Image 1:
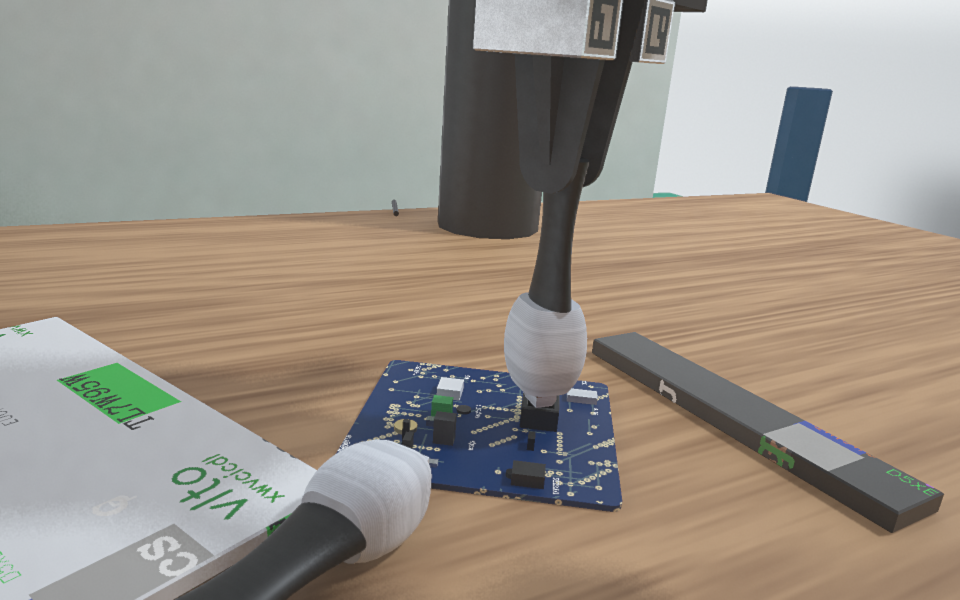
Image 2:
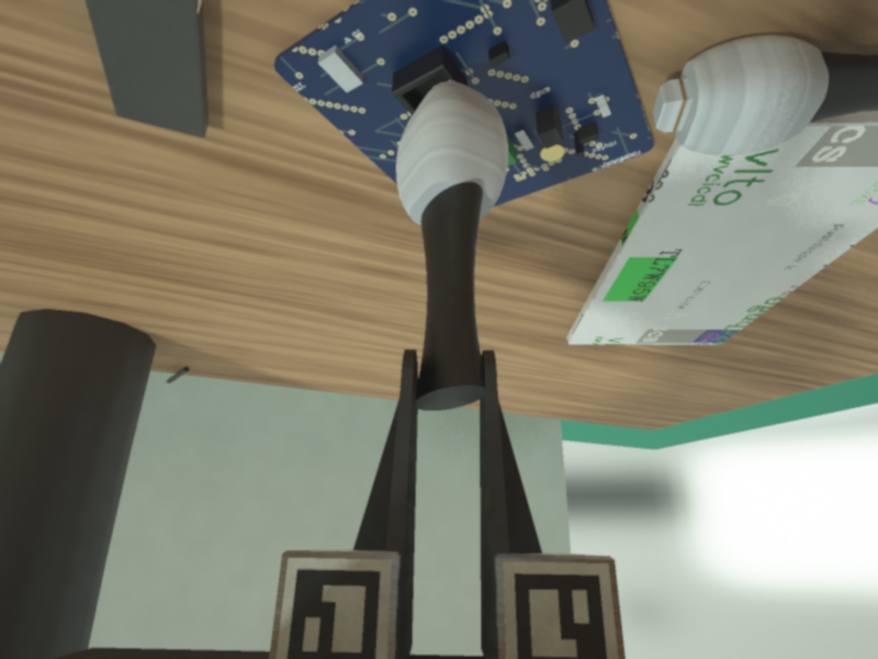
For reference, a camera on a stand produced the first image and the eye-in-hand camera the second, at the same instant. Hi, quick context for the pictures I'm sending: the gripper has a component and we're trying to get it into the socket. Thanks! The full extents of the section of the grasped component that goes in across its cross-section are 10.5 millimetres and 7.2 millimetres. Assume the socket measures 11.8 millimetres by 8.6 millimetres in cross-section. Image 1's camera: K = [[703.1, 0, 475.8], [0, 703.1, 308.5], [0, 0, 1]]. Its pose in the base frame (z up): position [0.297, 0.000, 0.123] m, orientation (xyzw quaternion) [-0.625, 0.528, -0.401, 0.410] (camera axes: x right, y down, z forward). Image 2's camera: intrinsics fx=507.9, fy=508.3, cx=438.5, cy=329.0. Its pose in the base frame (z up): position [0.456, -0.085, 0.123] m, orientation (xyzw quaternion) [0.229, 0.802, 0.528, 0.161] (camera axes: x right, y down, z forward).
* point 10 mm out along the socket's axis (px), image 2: (428, 126)
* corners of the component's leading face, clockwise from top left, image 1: (525, 396), (540, 394), (551, 405), (535, 407)
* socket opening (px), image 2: (429, 97)
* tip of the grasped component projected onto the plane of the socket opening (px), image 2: (451, 89)
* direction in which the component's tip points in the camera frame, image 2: [0.02, -0.92, 0.39]

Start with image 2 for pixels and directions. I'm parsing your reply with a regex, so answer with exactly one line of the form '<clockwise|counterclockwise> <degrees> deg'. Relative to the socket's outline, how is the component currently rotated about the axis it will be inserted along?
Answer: counterclockwise 28 deg
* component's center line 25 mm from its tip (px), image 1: (546, 330)
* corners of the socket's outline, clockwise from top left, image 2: (401, 95), (440, 75), (457, 99), (420, 117)
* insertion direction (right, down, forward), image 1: [-0.07, 0.94, 0.34]
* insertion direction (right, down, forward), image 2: [0.02, -0.92, 0.39]
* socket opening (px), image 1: (541, 398)
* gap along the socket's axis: 2.1 mm

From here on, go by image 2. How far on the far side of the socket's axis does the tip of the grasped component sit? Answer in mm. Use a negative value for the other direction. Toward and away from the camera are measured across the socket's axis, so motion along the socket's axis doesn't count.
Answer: -2.6

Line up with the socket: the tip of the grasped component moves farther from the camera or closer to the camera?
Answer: farther

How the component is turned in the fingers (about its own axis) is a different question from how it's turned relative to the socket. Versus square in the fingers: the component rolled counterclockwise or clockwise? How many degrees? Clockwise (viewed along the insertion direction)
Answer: 30° clockwise
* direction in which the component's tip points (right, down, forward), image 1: [-0.07, 0.94, 0.34]
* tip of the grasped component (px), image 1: (538, 401)
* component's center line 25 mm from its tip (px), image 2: (450, 174)
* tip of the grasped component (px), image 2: (451, 95)

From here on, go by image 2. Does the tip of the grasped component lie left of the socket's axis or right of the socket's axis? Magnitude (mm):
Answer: 5.6 mm right

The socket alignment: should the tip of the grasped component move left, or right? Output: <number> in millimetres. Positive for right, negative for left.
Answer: -5.6
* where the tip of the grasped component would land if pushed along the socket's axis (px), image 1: (537, 406)

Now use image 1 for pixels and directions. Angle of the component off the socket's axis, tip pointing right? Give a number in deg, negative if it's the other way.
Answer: 0
